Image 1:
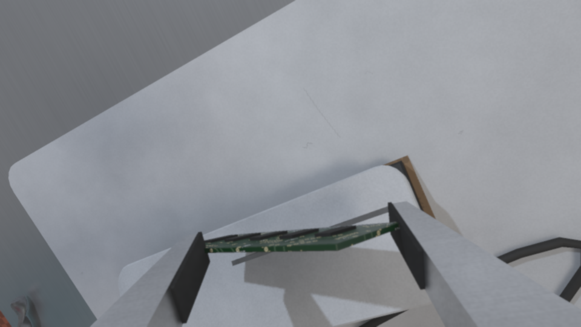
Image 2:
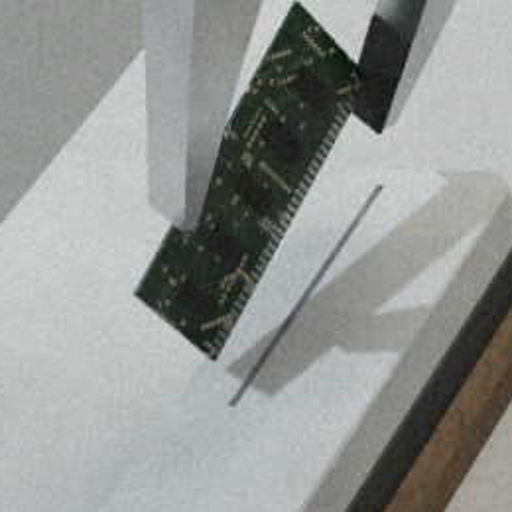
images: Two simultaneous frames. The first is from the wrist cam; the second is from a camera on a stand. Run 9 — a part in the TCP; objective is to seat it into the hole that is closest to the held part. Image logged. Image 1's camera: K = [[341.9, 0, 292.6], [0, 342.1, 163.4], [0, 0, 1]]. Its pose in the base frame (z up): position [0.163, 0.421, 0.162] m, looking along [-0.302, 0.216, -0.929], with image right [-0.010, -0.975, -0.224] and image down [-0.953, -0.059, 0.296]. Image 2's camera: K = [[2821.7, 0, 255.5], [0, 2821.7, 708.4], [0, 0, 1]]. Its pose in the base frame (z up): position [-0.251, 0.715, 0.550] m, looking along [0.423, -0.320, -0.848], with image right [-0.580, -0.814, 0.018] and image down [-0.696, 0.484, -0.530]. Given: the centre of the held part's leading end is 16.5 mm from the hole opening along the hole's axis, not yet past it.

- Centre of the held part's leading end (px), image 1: (306, 230)
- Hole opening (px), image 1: (307, 237)
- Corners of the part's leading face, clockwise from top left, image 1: (243, 233), (398, 221), (399, 227), (244, 237)
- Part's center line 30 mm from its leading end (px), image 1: (241, 247)
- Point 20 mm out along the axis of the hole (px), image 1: (287, 241)
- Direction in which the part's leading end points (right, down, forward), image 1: [0.68, -0.02, 0.73]
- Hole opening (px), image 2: (308, 292)
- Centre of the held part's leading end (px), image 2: (290, 219)
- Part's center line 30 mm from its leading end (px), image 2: (224, 155)
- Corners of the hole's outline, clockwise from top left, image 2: (375, 187), (382, 188), (237, 403), (229, 402)
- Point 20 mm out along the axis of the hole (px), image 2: (277, 227)
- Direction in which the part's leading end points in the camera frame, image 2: [0.51, 0.35, 0.79]
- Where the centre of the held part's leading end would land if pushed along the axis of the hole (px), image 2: (316, 272)
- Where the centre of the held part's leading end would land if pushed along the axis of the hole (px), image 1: (320, 228)
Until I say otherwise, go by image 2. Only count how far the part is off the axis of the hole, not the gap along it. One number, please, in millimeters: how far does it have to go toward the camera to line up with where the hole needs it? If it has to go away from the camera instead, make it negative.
+6.1 mm
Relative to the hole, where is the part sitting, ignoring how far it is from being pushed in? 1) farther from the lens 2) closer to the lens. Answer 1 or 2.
1
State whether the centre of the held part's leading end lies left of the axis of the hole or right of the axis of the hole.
Right
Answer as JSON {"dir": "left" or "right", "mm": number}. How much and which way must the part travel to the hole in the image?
{"dir": "left", "mm": 3.7}
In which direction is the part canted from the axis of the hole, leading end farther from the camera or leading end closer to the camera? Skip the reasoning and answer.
Farther
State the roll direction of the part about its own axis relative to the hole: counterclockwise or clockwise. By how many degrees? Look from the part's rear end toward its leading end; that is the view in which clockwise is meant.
Clockwise, 12.6°
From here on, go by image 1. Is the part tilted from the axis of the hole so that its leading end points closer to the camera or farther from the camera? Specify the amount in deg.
Closer, 20.7°
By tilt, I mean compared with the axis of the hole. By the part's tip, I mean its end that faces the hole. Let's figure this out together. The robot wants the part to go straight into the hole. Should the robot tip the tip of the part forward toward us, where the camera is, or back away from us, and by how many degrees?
Back away from us, 20.7 degrees.
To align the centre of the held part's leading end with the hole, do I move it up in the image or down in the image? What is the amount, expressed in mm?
Down, 2.5 mm
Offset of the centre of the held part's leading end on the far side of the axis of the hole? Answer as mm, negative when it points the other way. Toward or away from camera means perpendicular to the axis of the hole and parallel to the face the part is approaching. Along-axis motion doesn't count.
-6.7
